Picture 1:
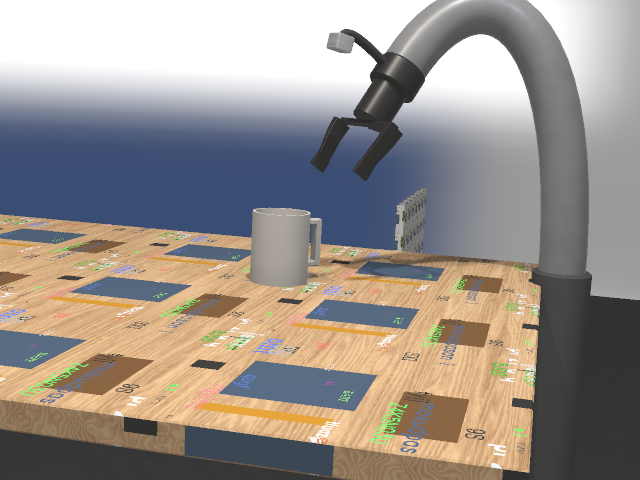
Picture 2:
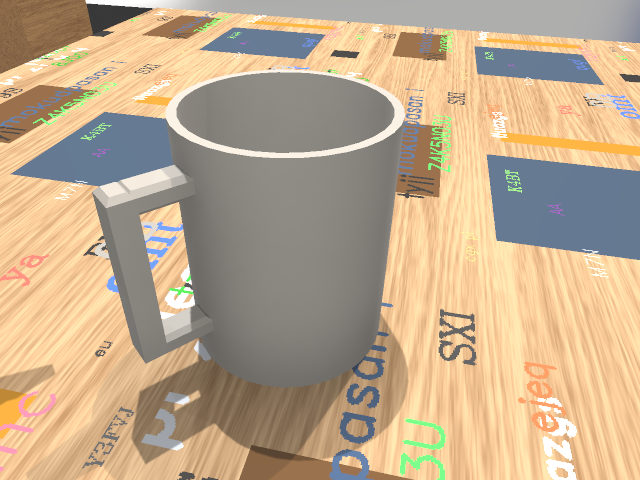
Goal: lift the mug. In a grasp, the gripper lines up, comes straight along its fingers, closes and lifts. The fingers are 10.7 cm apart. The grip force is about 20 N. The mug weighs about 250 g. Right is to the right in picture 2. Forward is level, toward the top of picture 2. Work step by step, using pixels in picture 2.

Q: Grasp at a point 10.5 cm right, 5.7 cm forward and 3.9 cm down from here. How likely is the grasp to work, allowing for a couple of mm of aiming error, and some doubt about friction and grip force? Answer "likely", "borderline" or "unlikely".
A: Open fingertips: [294, 10] and [485, 80]
Their height above the table: 11.9 cm
Way in: clear.
Between the pads: nothing. They close 1.5 cm short of it.
Answer: unlikely
